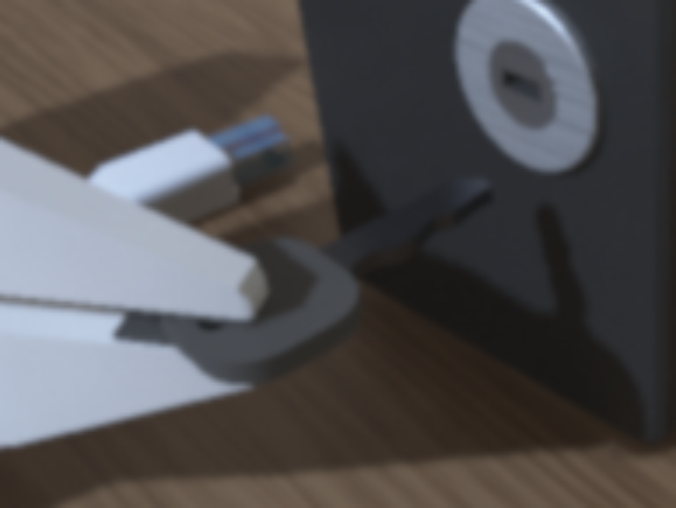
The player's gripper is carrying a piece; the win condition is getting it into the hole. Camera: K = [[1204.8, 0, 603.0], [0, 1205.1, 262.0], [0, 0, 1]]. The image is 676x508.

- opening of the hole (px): [522, 85]
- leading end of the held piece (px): [487, 189]
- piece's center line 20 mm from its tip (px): [373, 249]
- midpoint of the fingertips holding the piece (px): [264, 324]
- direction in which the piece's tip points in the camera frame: [0.70, -0.43, 0.57]
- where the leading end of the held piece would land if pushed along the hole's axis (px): [526, 166]
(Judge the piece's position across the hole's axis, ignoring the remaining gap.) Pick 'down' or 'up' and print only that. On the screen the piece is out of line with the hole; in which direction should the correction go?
up
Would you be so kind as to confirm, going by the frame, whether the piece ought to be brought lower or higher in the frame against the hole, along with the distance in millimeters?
Higher, 10.3 mm
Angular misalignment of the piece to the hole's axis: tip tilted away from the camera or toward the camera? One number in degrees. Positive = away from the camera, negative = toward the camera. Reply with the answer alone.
-3
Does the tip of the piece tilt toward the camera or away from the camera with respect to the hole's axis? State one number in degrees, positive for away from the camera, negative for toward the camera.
-3
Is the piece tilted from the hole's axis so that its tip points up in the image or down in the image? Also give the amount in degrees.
2 degrees down
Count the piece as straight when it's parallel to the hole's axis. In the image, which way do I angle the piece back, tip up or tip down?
Tip up
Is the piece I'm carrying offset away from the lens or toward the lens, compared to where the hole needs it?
It's offset away from the lens.
